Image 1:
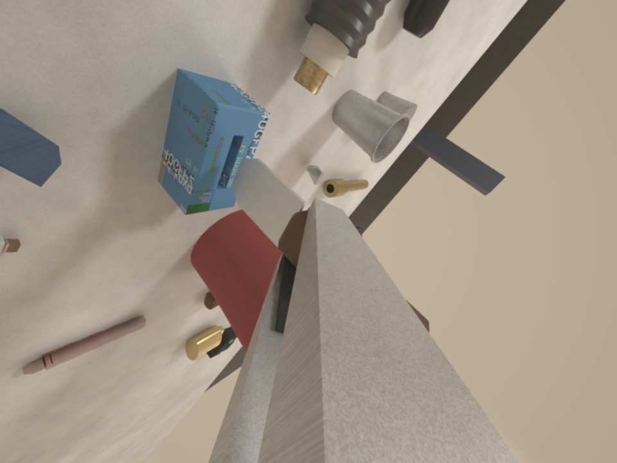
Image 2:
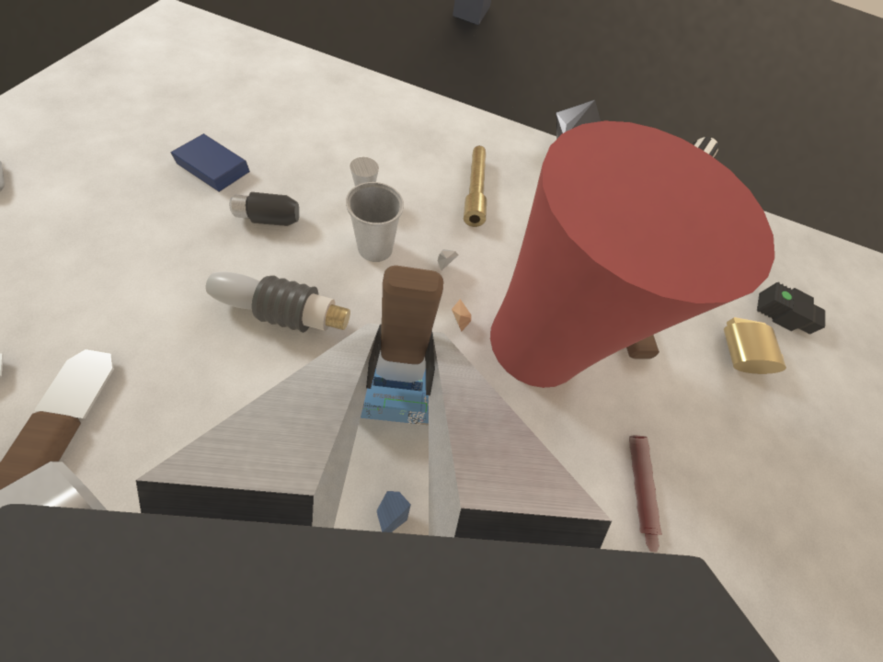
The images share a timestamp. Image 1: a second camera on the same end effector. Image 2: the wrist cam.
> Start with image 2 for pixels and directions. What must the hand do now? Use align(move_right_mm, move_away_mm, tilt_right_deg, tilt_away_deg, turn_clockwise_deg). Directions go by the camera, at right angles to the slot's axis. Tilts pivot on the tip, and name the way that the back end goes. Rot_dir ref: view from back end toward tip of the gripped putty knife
align(0.0, 0.0, 0, 0, 0)
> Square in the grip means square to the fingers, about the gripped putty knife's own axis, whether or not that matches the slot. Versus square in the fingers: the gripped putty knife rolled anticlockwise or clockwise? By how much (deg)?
0°
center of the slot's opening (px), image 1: (229, 163)
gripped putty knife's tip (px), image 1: (237, 171)
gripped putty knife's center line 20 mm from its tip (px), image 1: (265, 199)
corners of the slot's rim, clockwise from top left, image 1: (233, 135), (244, 136), (225, 188), (216, 189)
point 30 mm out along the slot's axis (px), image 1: (271, 205)
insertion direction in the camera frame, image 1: [-0.67, -0.66, 0.33]
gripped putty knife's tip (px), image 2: (398, 380)
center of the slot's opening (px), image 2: (398, 383)
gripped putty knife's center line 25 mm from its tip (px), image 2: (401, 362)
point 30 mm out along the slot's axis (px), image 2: (401, 363)
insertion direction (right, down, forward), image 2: [-0.15, 0.46, 0.88]
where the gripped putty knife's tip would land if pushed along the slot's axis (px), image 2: (398, 383)
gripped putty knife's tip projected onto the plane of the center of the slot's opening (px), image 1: (229, 163)
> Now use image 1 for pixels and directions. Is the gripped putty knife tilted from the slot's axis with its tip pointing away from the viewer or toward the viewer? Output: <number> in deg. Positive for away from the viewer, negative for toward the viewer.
0
